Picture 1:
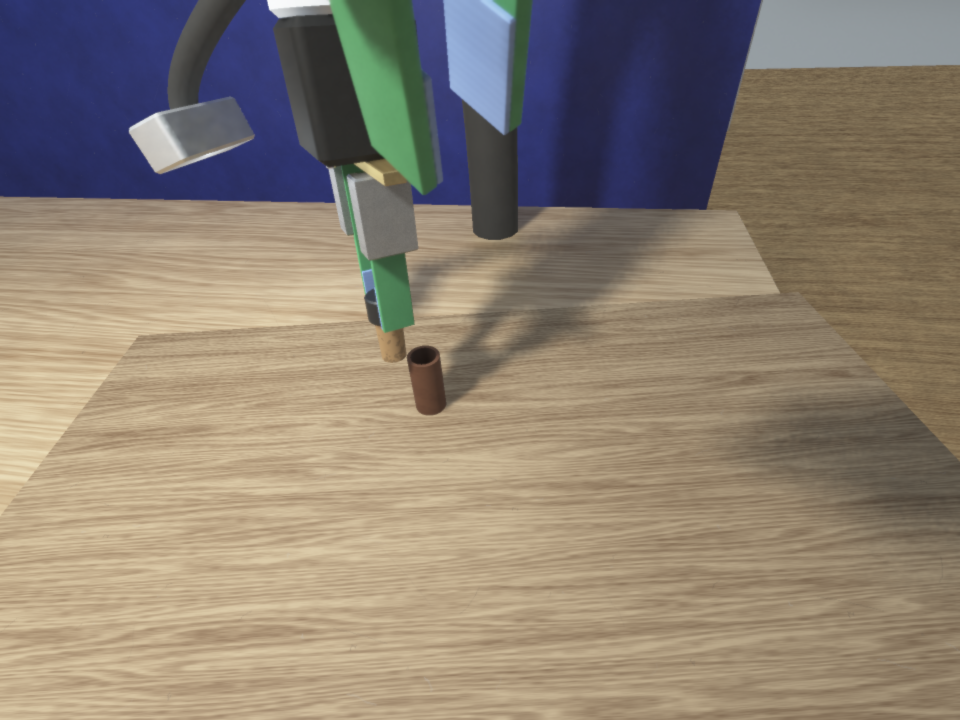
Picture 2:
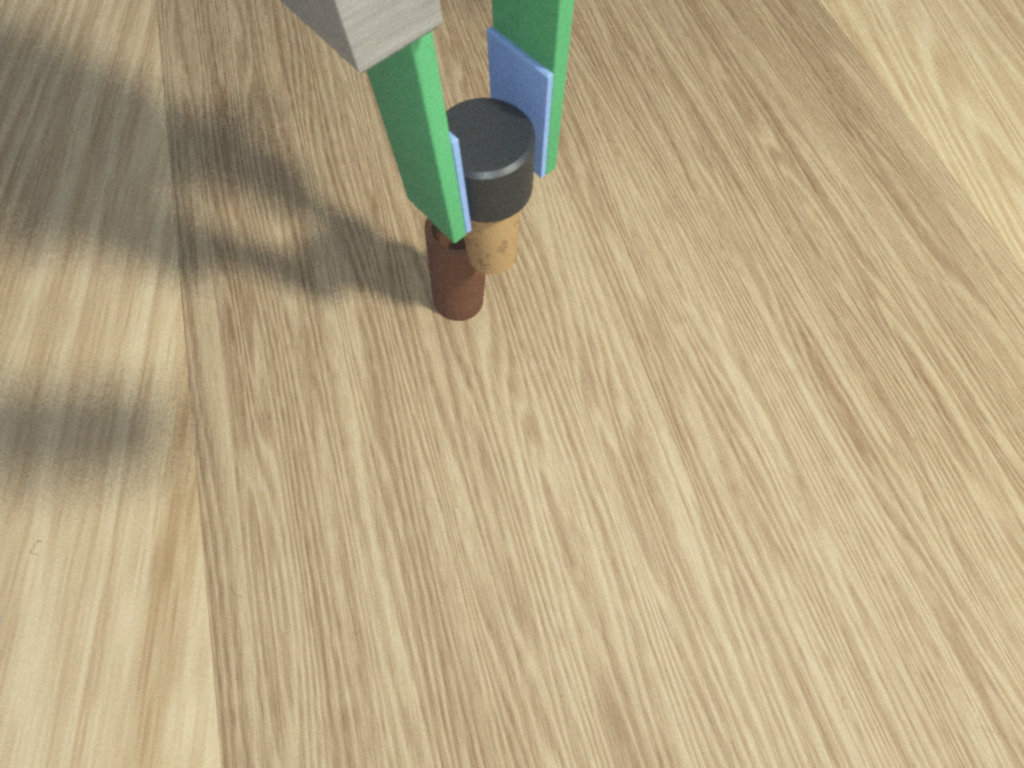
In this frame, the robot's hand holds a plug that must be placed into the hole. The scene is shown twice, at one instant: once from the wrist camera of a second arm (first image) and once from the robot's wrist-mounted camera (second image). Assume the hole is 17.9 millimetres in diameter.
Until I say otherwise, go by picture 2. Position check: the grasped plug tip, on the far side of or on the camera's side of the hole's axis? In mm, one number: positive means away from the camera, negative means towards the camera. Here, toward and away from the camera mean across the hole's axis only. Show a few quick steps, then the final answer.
Picture 2: tip at [492, 252], hole at [457, 228]
Picture 1: tip at [394, 355], hole at [423, 356]
Let g be the gap along the axis, d the offset away from picture 2's camera, and s the offset to the right in picture 2
s ≈ 12.2 mm
In picture 2 it looks -7.2 mm out along the axis: 0.63 g + 0.78 d - 0.05 s = -7.2
In picture 1 it looks 3.2 mm out along the axis: 0.77 g - 0.28 d - 0.58 s = 3.2
Solving: g = 7.9 mm, d = -14.9 mm
Final answer: -14.9
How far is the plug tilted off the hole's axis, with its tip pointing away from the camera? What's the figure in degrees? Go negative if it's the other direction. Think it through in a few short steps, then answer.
If it were straight, the plug would be seen about 36° from end-on
It's seen about 35° from end-on
Its back end leans 36 - 35 = 1° towards the camera, so its tip points away from the camera
Final answer: 1
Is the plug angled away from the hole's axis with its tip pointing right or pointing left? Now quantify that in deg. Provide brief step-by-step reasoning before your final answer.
Tip at [492, 252]
30 mm back along its center line: [486, 184]
If it were straight, that would be at [500, 182]
The difference has a component of 13.2 px left
At about 3.84 px/mm, that's 13.2 / 3.84 = 3.4 mm
Its back end leans asin(3.4 / 30) = 7° that way, so its tip points right
Final answer: 7° right
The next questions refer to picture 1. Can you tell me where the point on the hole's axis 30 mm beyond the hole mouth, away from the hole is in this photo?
[417, 320]
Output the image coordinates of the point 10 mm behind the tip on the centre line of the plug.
[392, 343]
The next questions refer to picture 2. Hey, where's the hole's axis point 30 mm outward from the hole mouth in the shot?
[456, 158]
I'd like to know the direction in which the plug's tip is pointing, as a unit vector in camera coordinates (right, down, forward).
[0.01, 0.32, 0.95]
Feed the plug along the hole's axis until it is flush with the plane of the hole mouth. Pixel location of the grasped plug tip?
[491, 267]
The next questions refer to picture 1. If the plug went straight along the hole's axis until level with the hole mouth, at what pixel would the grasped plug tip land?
[396, 364]
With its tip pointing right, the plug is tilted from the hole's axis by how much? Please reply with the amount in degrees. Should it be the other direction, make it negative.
-2
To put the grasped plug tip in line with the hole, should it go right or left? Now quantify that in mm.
18.9 mm right
